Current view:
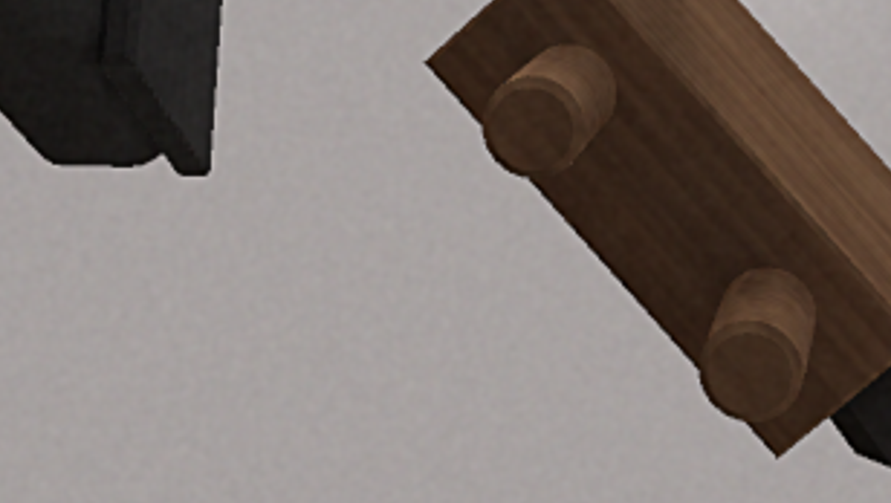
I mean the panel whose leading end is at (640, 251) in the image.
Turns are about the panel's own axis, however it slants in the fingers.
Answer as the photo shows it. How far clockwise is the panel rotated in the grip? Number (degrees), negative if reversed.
-6
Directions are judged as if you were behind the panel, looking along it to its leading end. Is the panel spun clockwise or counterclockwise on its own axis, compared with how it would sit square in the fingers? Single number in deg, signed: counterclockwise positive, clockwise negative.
-6
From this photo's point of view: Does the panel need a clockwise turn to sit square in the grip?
yes
